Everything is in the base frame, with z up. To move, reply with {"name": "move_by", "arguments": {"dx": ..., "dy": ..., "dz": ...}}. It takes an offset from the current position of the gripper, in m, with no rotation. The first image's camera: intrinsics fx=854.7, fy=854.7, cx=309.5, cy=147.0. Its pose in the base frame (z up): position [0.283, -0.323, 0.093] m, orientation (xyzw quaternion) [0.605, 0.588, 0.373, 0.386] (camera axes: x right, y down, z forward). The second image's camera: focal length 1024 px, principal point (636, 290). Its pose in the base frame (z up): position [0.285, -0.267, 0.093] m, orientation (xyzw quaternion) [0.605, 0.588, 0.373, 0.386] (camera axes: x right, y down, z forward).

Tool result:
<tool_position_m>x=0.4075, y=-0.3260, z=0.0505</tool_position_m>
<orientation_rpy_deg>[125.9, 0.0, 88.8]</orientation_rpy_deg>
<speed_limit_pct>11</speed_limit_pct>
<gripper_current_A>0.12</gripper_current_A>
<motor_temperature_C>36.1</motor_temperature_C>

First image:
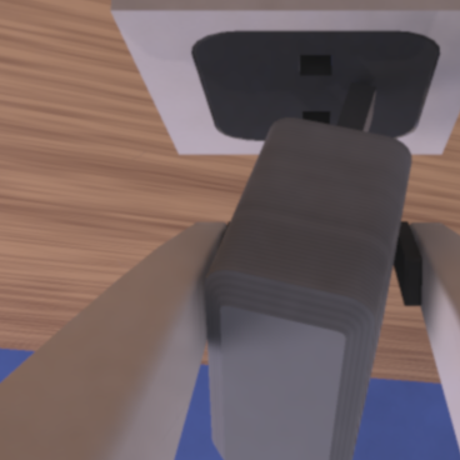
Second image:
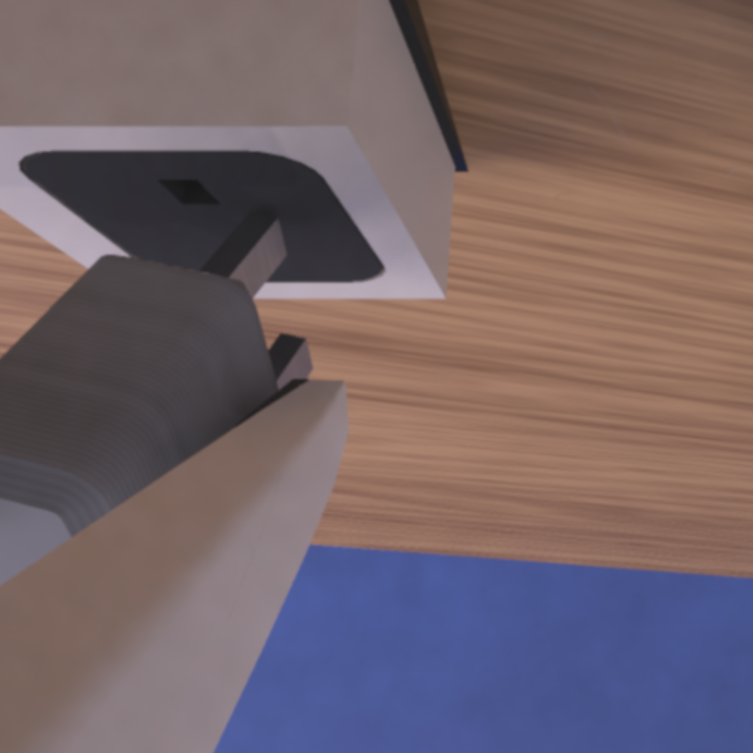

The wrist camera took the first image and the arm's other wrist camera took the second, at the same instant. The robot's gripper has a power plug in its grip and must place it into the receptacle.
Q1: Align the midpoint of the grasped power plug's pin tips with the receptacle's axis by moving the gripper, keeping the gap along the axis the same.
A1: {"name": "move_by", "arguments": {"dx": -0.0072, "dy": -0.0065, "dz": 0.0007}}
